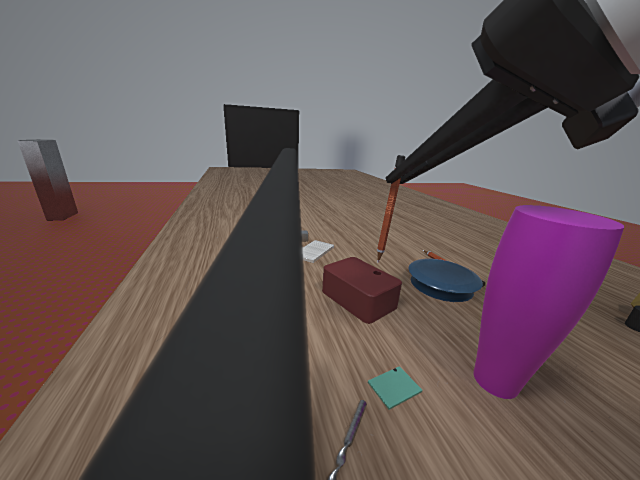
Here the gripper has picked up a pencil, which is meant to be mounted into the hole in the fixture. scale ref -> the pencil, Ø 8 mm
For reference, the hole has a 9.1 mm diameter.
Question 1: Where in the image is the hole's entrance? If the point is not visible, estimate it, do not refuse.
(377, 272)

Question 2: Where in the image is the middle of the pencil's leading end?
(378, 262)

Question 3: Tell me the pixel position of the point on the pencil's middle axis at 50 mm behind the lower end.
(387, 219)

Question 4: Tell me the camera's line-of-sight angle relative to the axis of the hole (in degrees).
62.7 degrees

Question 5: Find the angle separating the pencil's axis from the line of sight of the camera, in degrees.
68.8 degrees

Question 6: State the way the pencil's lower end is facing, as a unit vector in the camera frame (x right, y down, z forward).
[-0.13, 0.93, 0.34]

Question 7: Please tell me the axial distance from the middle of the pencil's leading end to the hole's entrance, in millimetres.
10.7 mm

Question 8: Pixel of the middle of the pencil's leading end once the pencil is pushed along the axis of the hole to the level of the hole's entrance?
(376, 271)

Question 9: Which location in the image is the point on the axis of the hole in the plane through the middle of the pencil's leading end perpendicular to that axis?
(378, 264)

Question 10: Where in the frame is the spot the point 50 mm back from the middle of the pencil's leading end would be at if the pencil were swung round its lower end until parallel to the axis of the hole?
(384, 219)

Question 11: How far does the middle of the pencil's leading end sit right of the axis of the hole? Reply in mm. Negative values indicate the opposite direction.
-0.8

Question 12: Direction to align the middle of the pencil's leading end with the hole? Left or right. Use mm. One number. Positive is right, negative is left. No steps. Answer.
0.8

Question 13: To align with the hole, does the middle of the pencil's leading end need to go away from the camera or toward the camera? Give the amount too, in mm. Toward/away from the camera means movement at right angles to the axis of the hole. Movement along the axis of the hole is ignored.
Hard to tell from this view: probably between 11.0 mm toward and 0.0 mm. A closer look or another angle would help.

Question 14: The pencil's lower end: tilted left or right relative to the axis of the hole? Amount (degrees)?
Left, 3.5 degrees

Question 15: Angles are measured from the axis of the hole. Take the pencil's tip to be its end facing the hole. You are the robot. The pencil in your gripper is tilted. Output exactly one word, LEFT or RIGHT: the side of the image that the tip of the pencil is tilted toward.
LEFT

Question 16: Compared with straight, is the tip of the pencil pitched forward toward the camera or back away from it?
The tip is pitched forward toward the camera.

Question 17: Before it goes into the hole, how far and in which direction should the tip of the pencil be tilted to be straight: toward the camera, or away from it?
4.0° away from the camera
